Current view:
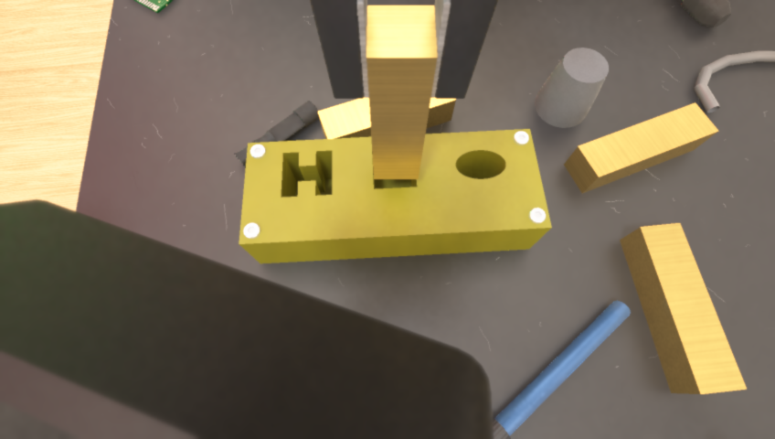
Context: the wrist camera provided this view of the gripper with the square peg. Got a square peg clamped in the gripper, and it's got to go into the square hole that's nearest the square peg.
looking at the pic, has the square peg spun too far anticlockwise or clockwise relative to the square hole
clockwise

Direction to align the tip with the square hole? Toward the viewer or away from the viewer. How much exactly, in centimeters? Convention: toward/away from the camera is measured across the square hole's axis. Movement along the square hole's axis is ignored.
Away, 0.17 cm

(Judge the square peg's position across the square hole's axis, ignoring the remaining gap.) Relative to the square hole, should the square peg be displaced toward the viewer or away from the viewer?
Away from the viewer
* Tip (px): (395, 159)
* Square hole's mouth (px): (394, 168)
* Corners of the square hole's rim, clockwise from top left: (372, 151), (413, 149), (417, 186), (373, 189)
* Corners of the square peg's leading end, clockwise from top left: (374, 141), (417, 141), (418, 179), (373, 179)
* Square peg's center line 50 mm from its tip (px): (399, 81)
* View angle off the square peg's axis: 30°
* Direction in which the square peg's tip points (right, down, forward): [0.00, 0.38, 0.92]
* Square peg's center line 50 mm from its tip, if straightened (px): (397, 81)
